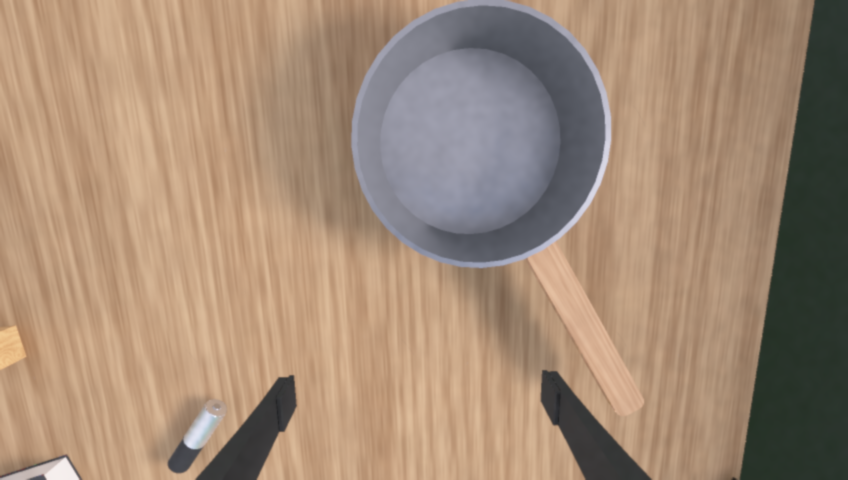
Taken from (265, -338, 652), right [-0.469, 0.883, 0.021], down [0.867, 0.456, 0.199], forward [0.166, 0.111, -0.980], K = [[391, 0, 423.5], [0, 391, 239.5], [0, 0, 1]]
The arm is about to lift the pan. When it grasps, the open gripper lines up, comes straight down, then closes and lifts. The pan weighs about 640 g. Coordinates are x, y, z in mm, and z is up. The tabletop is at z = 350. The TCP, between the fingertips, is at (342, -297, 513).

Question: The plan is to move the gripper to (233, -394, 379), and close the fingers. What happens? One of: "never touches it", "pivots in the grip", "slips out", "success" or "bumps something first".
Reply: pivots in the grip

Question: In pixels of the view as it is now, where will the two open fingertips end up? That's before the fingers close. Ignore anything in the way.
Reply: (289, 76) and (437, 75)

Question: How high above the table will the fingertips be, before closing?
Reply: 29 mm

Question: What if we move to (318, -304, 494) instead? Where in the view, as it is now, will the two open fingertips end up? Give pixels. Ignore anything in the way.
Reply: (315, 312) and (539, 308)

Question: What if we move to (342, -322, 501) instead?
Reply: (248, 347) and (479, 342)

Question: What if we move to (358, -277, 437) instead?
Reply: (353, 352) and (514, 349)

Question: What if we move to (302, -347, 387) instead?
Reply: (308, 204) and (450, 202)

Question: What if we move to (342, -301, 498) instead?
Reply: (297, 365) and (520, 360)

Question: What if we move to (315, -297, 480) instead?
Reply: (341, 303) and (547, 299)

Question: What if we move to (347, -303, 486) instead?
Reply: (295, 359) and (504, 355)

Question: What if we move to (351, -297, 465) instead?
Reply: (317, 349) and (502, 346)
